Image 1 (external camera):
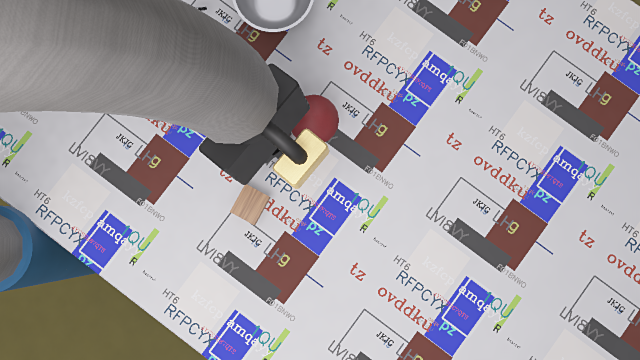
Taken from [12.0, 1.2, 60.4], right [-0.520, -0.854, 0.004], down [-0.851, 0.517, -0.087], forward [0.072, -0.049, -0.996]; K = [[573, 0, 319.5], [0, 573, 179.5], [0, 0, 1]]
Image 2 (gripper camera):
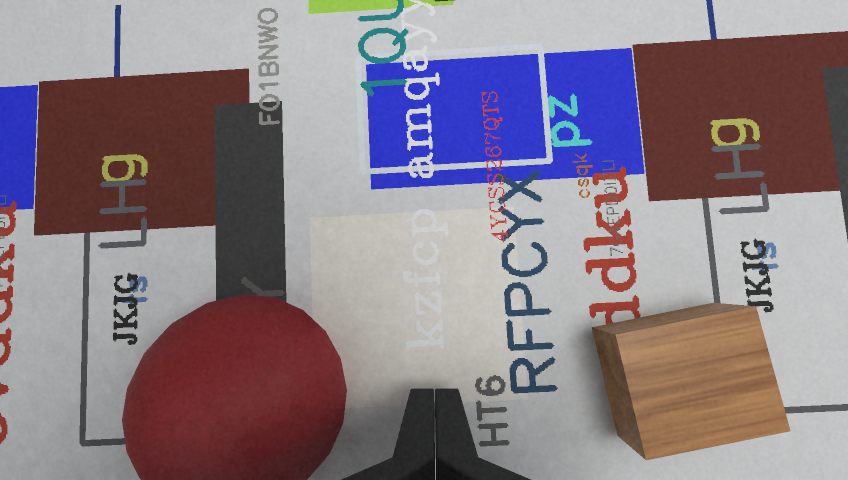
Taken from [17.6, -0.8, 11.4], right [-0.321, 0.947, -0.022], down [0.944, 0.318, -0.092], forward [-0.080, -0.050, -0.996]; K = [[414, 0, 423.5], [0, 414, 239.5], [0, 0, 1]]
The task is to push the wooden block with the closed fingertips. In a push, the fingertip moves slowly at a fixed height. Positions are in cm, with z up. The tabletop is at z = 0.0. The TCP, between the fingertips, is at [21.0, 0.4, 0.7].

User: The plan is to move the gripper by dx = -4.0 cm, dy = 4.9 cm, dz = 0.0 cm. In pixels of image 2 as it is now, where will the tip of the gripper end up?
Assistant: [670, 334]

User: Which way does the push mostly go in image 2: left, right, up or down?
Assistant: right

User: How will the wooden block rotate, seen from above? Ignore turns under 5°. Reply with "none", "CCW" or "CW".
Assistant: CW
